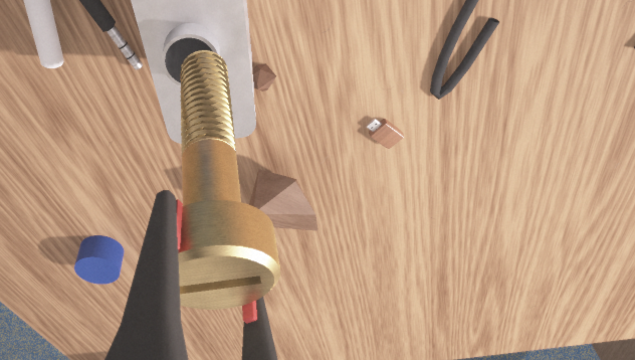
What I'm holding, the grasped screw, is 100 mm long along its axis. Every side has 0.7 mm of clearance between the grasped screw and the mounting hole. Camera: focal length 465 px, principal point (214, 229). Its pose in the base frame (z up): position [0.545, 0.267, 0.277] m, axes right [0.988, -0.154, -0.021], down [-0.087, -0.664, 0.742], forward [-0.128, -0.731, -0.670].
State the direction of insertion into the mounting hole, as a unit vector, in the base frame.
[0.00, 0.00, -1.00]
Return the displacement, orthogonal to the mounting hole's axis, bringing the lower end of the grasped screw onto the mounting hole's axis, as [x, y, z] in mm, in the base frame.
[-5.5, 2.0, 0.0]
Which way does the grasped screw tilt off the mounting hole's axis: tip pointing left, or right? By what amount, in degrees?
Left, 5°
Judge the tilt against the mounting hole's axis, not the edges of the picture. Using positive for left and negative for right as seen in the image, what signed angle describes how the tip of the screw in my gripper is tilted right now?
5°
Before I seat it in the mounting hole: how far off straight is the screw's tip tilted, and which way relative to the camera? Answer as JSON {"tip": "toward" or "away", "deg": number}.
{"tip": "toward", "deg": 8}
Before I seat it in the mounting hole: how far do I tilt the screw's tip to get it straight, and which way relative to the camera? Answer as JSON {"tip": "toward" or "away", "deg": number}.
{"tip": "away", "deg": 8}
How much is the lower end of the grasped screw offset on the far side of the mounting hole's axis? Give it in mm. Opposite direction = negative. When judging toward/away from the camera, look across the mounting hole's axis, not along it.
0.5
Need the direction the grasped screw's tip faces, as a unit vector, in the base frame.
[-0.05, 0.15, -0.99]
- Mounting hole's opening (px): (190, 62)
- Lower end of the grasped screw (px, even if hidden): (203, 69)
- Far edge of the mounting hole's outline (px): (188, 85)
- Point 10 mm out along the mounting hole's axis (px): (189, 75)
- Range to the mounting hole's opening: 20.7 cm
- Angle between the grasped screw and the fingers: 9°
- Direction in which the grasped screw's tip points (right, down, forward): [-0.05, -0.83, 0.56]
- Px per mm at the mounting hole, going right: 2.4
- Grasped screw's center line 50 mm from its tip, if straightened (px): (198, 144)
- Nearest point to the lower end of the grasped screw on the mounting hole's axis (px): (189, 67)
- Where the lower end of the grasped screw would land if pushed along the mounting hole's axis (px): (204, 65)
